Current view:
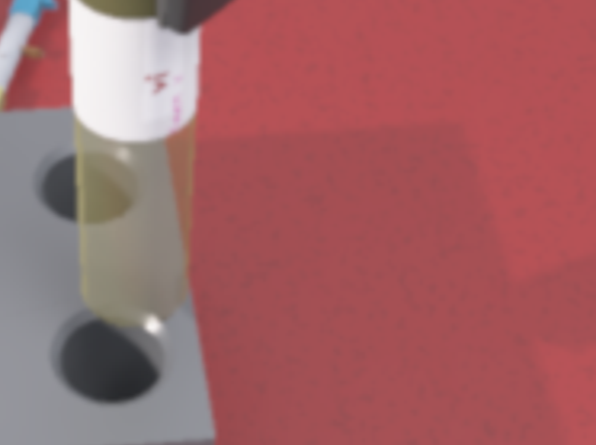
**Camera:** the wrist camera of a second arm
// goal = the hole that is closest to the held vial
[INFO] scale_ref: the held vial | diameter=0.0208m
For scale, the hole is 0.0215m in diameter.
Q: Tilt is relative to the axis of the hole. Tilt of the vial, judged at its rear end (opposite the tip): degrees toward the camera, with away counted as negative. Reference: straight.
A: -4°
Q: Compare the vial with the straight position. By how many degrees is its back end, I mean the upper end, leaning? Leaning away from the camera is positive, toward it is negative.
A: +4°
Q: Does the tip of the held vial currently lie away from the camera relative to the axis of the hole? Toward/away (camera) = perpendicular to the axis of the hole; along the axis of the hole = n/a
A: yes
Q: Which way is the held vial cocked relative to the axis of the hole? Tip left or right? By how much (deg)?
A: right, 1 degree
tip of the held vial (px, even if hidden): [134, 291]
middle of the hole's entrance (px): [112, 353]
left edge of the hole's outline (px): [59, 352]
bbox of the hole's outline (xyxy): [59, 311, 165, 397]
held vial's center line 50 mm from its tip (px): [134, 89]
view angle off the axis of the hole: 36 degrees
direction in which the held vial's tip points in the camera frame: [0.01, 0.61, 0.79]
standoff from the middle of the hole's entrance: 9.6 mm
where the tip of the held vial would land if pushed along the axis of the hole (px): [133, 320]
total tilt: 5 degrees
